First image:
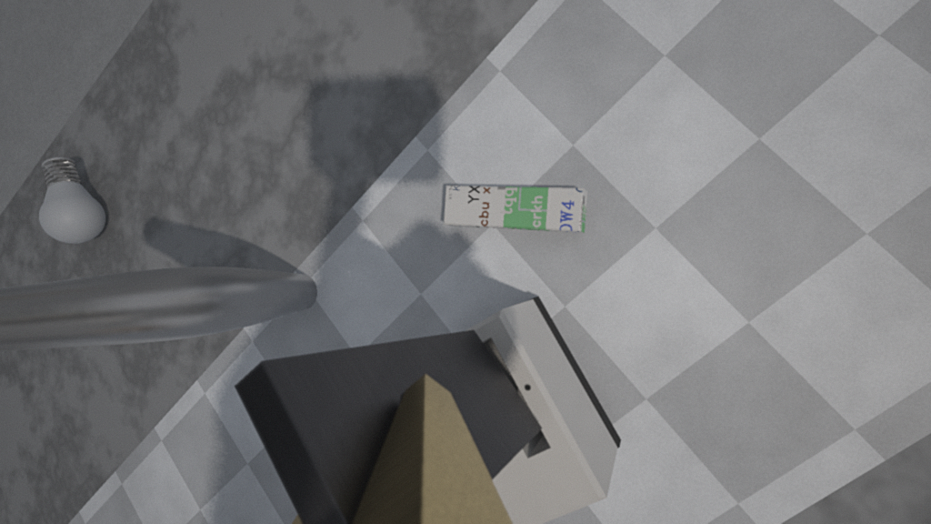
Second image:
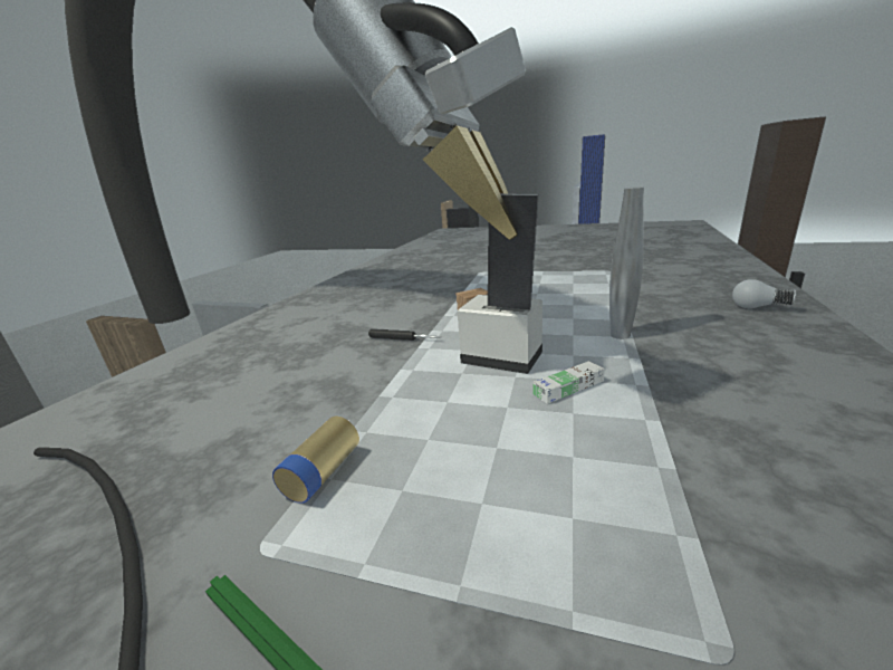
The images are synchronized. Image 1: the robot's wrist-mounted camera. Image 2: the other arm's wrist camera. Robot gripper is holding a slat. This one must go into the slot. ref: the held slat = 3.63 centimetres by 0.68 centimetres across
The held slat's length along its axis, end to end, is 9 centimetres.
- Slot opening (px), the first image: (509, 396)
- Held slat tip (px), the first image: (498, 383)
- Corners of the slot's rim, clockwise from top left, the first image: (469, 349), (491, 337), (551, 447), (527, 458)
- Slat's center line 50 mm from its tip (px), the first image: (427, 418)
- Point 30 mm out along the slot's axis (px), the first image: (476, 427)
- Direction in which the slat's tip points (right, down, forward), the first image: [0.38, 0.08, 0.92]
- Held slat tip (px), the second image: (509, 306)
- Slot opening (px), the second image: (503, 308)
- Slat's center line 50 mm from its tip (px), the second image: (511, 248)
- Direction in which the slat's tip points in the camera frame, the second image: [0.03, 0.89, 0.45]
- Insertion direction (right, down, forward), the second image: [0.08, 0.92, 0.39]
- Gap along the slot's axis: 2.4 mm
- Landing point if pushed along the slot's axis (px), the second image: (509, 309)
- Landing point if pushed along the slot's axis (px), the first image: (501, 381)

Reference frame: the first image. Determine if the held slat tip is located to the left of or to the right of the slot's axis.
Left

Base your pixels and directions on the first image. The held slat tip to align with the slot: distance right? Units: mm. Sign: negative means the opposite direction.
+2.6

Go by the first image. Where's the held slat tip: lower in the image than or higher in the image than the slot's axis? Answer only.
Higher

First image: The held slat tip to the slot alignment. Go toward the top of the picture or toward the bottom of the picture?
Down

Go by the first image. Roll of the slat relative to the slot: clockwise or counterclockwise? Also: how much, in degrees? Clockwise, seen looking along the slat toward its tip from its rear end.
Counterclockwise, 9 degrees

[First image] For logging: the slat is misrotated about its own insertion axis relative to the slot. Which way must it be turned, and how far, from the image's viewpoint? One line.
clockwise 9 degrees

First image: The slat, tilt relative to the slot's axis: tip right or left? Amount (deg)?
Right, 1 degree

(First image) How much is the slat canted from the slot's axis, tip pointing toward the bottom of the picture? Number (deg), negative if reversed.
+5

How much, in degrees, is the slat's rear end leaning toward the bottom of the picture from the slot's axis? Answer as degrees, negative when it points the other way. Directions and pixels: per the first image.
-5

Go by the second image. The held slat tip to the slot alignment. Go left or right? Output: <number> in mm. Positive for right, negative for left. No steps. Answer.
-4.9

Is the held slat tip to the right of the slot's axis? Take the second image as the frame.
Yes
